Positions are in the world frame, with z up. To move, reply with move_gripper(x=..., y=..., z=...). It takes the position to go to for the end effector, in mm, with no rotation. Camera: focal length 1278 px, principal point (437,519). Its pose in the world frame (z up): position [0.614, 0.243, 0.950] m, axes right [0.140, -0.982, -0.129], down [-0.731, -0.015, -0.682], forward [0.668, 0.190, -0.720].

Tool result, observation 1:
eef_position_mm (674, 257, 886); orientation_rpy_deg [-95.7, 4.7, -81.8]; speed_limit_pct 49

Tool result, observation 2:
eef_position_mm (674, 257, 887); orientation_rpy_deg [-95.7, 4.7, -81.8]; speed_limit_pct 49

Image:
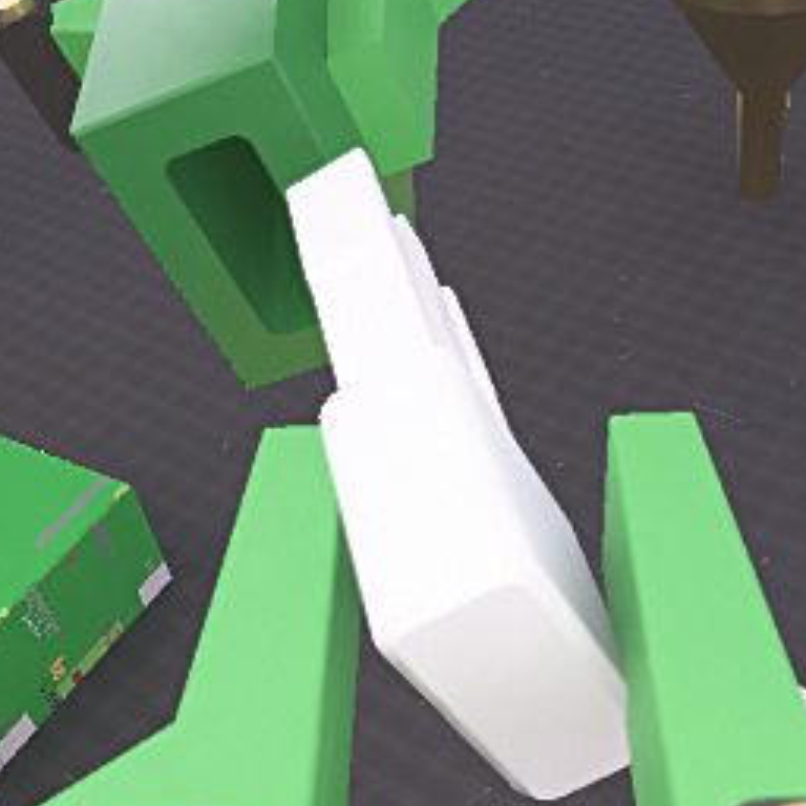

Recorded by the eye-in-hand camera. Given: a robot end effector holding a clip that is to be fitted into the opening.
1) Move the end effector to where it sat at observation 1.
move_gripper(x=674, y=257, z=886)

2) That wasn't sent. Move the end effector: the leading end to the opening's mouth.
move_gripper(x=677, y=268, z=886)

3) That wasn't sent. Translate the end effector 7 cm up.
move_gripper(x=674, y=257, z=957)
